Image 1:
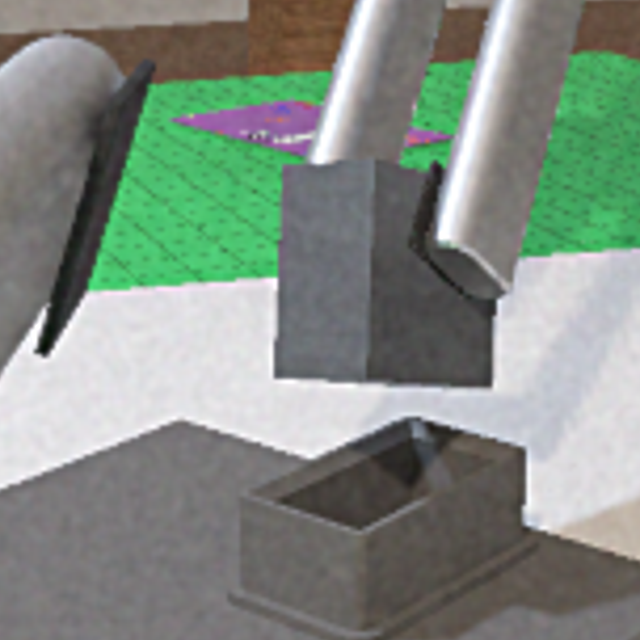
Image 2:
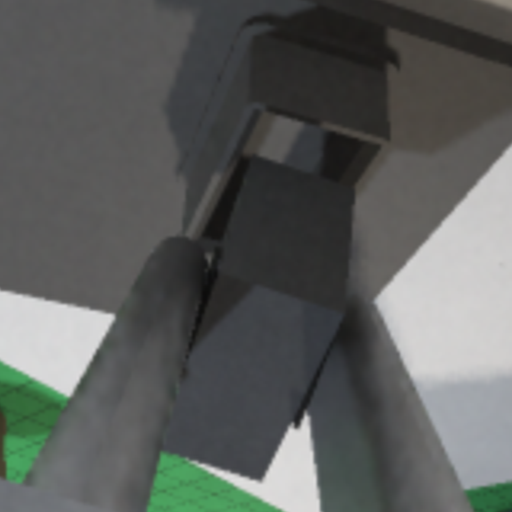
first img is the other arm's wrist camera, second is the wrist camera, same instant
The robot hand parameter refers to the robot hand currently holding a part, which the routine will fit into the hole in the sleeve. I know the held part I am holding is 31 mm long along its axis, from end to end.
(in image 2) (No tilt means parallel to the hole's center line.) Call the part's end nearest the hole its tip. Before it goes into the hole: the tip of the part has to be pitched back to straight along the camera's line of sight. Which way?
Toward the lens
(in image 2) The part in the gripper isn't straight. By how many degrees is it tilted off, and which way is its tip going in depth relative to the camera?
20.5°, tip away from the camera
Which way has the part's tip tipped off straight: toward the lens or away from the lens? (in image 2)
Away from the lens, by 20.5°.
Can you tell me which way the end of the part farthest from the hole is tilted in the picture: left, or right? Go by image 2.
Left
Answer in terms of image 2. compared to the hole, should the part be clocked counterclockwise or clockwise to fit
clockwise
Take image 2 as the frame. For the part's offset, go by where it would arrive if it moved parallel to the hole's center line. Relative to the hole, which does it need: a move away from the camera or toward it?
away
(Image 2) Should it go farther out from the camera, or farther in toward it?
Farther out from the camera, 1.6 mm.
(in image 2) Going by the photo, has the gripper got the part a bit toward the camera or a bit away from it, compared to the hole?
A bit toward the camera, 1.6 mm.
